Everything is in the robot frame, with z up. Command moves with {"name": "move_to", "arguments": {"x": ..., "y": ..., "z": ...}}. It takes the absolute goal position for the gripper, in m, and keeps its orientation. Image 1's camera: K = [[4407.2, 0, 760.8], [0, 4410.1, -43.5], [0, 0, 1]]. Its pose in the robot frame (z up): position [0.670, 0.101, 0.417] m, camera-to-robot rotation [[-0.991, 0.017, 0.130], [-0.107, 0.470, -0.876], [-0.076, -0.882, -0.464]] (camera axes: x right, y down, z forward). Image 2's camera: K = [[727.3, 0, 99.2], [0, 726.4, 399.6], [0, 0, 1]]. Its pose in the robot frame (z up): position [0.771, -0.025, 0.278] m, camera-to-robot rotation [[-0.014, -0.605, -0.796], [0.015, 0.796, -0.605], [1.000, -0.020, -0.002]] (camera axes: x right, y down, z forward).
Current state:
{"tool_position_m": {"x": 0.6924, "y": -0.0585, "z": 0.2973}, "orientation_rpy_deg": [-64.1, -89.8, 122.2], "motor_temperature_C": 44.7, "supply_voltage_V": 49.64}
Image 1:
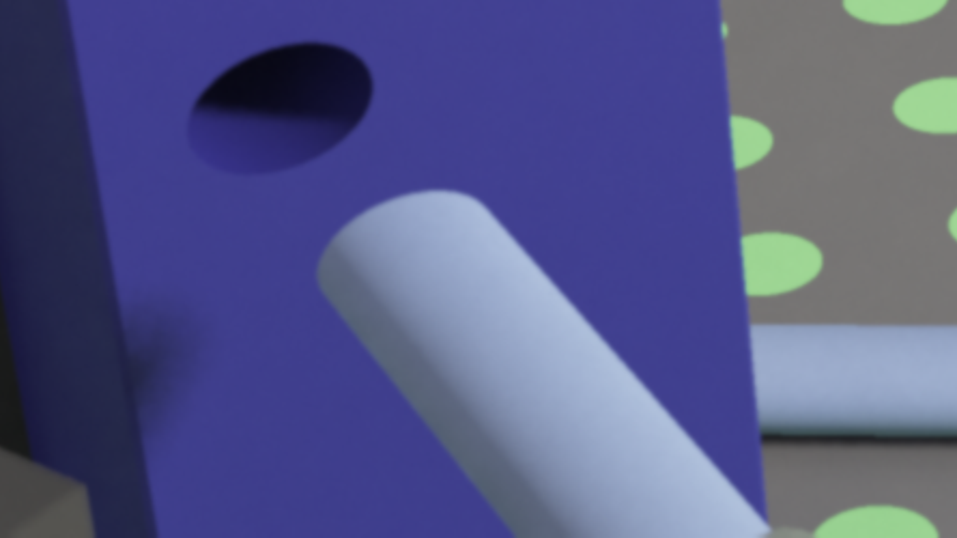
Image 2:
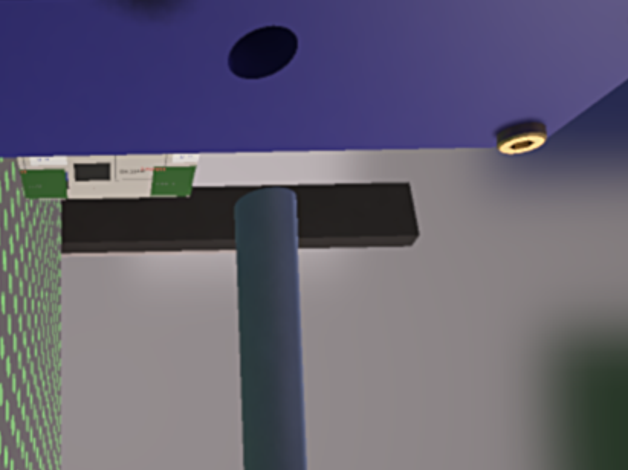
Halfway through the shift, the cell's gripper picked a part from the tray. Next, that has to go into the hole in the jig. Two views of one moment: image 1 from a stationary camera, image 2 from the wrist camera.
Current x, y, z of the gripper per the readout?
{"x": 0.6924, "y": -0.0585, "z": 0.2973}

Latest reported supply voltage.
49.64 V

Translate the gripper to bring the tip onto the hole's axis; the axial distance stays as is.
{"name": "move_to", "arguments": {"x": 0.6927, "y": -0.0583, "z": 0.2976}}
